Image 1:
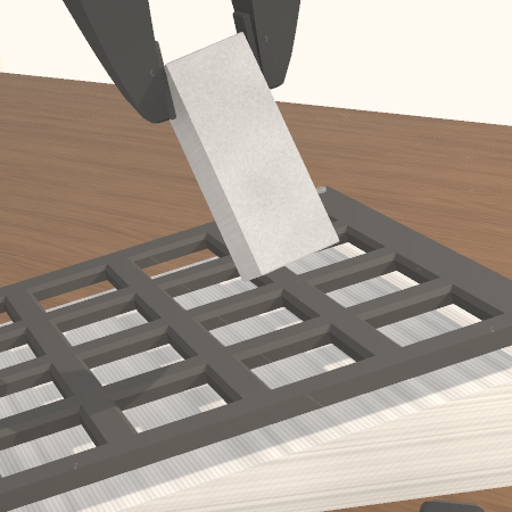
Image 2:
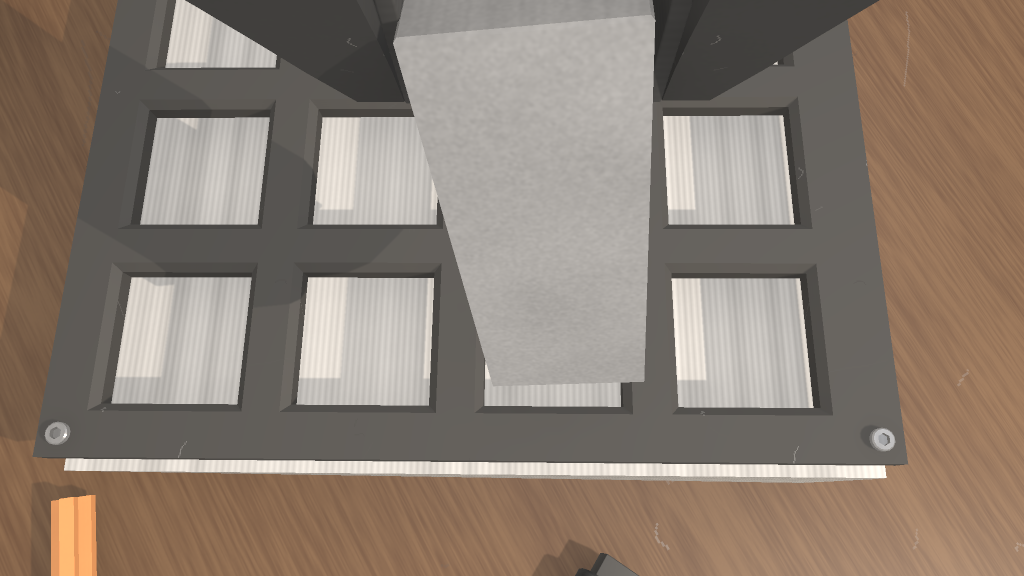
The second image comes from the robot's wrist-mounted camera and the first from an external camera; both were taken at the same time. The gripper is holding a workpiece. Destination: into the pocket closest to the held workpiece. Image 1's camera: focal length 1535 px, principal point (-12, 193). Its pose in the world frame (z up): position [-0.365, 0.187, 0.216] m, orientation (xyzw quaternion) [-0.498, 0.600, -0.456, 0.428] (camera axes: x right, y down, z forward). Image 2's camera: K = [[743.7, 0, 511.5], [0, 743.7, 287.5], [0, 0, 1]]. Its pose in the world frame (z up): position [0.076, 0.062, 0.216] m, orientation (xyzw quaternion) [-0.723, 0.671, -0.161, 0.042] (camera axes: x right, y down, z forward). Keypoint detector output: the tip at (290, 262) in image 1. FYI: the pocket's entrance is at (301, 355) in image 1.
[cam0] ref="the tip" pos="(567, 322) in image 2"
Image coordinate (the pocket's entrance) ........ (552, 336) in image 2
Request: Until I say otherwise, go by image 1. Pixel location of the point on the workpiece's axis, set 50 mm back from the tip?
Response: (228, 126)
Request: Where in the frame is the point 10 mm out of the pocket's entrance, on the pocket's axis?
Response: (295, 328)
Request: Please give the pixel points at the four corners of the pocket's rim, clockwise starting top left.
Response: (238, 355), (328, 326), (367, 355), (272, 386)
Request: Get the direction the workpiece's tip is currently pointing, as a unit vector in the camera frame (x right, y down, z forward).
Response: [0.40, 0.91, -0.10]
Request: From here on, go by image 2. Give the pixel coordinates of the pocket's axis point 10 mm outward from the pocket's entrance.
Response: (554, 326)
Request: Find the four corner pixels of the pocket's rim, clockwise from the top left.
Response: (485, 270), (619, 270), (624, 405), (482, 404)
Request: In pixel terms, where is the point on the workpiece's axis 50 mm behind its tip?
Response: (544, 128)
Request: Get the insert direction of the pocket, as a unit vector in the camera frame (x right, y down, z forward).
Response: [0.03, 0.28, 0.96]
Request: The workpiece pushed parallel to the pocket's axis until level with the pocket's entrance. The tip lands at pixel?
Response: (560, 357)
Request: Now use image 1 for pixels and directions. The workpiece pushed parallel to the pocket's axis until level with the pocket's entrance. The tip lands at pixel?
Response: (312, 358)
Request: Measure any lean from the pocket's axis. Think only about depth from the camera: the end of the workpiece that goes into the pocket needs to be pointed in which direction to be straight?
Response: Away from the camera
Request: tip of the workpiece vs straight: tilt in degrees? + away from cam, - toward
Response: -18°
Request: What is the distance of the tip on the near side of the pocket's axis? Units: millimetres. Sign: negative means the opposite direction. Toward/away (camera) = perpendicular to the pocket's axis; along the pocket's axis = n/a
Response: +4.5
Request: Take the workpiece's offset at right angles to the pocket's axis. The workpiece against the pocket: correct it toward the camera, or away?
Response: away
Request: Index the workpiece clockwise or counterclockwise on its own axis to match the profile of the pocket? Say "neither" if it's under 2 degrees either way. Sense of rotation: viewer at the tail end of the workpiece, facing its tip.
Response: neither
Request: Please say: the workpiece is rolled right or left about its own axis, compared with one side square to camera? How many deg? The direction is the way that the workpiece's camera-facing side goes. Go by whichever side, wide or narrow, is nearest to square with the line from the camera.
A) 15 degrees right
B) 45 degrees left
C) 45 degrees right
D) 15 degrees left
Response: A
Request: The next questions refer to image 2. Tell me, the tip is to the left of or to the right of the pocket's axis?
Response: right
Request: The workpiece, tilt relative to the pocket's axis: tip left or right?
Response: right
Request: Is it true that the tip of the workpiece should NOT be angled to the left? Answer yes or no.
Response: no
